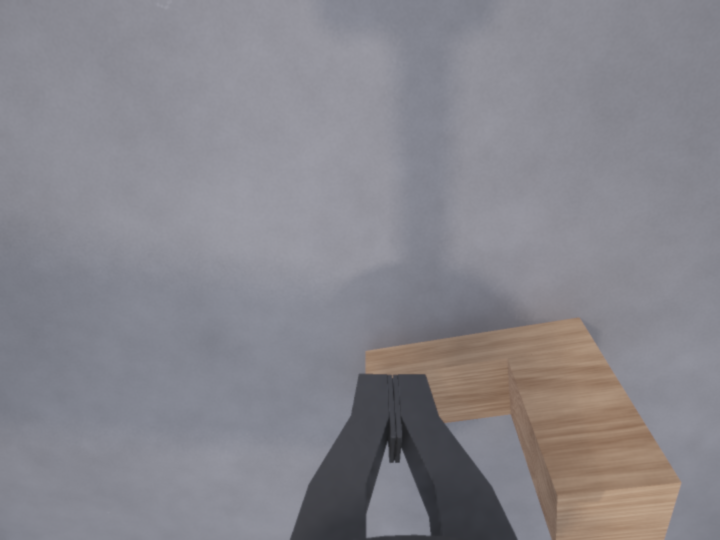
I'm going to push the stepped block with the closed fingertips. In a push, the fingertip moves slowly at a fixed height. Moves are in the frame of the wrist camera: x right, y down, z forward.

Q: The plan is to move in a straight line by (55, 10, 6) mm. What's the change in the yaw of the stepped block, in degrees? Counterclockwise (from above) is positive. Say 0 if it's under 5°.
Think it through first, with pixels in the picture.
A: The push goes from (391, 387) to (558, 413).
In the picture, it goes mostly right.
The center of mass is at (527, 409). Projected to the push's height, it's at (536, 431).
The push's line passes above the center of mass.
Pushing right, above the center of mass, turns it clockwise.
Answer: -36

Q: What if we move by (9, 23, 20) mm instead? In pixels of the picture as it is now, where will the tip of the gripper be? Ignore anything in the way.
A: (412, 436)

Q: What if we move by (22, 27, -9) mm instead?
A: (470, 487)
